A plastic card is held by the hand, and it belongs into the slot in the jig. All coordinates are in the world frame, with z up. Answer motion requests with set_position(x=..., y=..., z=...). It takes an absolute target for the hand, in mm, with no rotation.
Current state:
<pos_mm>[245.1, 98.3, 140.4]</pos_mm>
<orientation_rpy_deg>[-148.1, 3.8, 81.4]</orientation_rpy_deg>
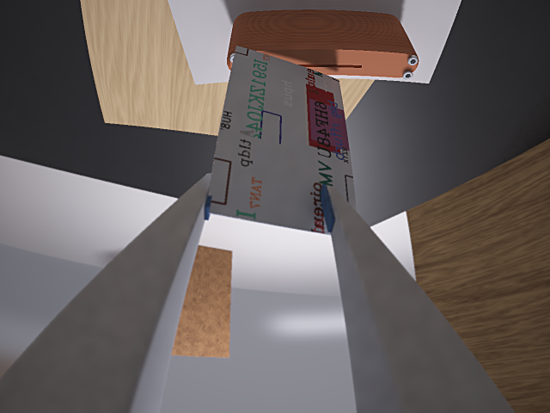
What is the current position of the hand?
[245.1, 98.3, 140.4]
